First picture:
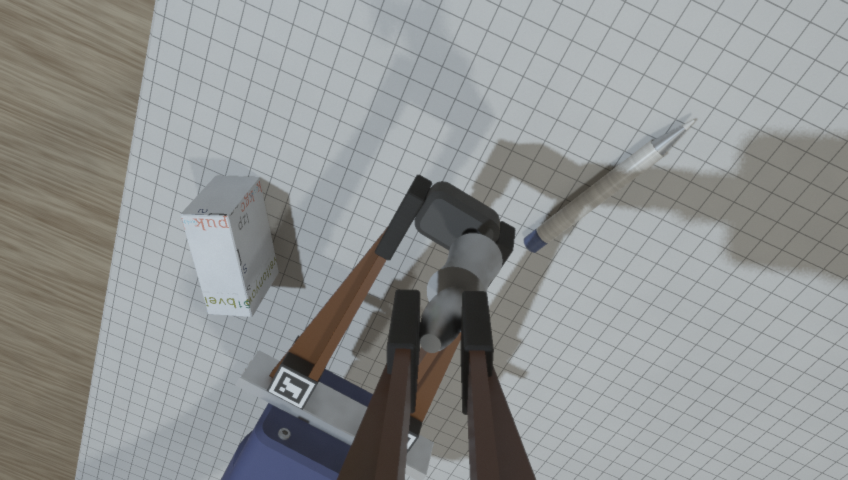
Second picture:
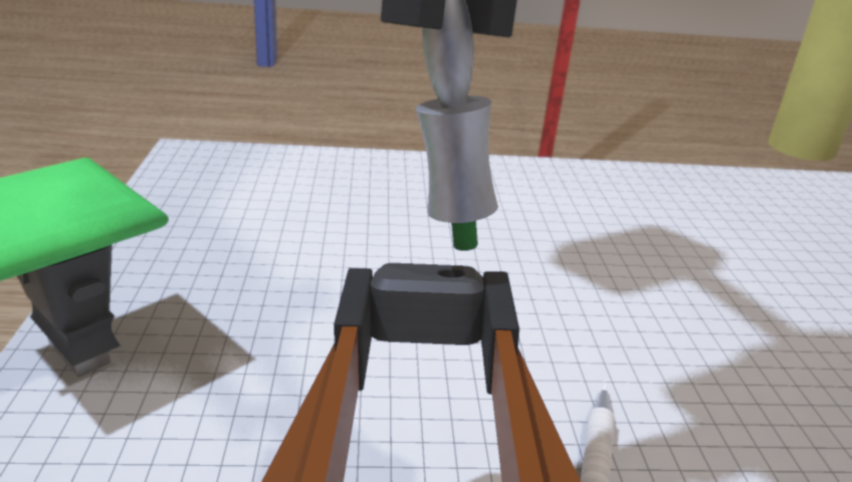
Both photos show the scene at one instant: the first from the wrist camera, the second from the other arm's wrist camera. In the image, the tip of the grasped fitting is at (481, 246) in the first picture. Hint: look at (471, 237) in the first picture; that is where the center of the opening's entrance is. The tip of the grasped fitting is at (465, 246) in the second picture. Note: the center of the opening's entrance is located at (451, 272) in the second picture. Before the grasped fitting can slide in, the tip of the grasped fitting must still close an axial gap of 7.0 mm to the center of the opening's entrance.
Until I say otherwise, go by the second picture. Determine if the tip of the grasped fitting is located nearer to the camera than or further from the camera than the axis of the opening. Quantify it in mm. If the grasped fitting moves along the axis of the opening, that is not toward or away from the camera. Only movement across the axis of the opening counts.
1.3 mm further

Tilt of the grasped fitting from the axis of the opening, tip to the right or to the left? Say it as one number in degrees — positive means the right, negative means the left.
7

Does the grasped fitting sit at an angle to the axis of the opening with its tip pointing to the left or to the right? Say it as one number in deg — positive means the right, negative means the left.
7

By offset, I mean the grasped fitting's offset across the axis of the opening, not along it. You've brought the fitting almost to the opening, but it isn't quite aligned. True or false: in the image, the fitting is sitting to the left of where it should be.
False

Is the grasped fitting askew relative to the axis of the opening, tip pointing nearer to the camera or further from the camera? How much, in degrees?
8° further
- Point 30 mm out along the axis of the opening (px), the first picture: (468, 269)
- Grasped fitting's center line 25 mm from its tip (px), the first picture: (465, 277)
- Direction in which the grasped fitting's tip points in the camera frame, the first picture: [0.27, -0.37, 0.89]
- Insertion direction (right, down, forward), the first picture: [0.10, -0.33, 0.94]
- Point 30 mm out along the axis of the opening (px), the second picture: (455, 156)
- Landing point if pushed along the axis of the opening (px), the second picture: (464, 271)
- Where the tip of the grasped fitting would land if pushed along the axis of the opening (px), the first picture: (481, 240)

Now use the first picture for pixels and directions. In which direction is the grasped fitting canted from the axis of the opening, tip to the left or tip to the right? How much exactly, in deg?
10° right

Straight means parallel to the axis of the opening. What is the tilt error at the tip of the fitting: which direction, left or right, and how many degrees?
Right, 10°

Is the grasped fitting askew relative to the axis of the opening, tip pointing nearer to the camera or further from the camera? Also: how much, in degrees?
4° nearer

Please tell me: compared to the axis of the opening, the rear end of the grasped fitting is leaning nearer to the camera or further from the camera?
Further
